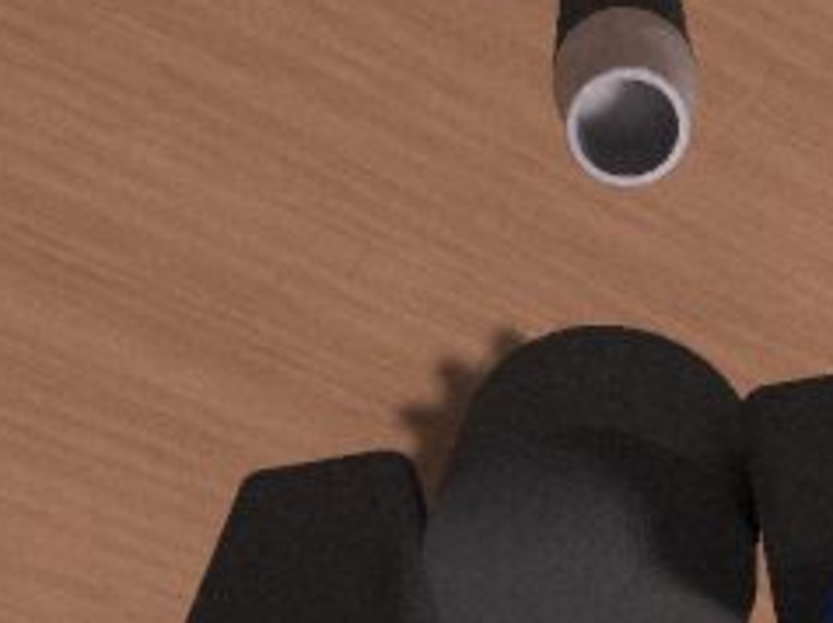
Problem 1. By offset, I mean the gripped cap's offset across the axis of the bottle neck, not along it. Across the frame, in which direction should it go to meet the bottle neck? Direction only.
right
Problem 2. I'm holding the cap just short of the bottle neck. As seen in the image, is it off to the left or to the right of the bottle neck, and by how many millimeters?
To the left, 2.4 mm
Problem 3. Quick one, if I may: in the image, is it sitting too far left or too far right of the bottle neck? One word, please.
left
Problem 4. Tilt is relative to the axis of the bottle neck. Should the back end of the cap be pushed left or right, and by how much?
Right, 6°
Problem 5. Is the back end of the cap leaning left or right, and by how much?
Left, 6°
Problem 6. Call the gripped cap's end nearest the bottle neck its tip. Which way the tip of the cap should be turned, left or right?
It should be turned to the left.
